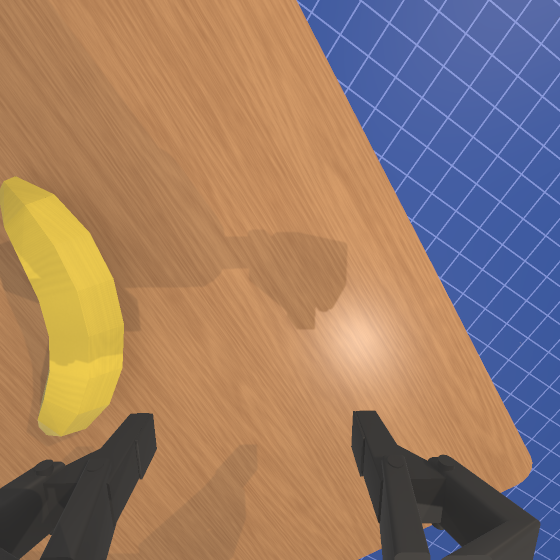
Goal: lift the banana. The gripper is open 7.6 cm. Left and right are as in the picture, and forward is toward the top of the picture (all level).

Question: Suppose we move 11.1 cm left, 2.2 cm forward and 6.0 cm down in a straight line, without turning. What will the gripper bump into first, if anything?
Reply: The banana
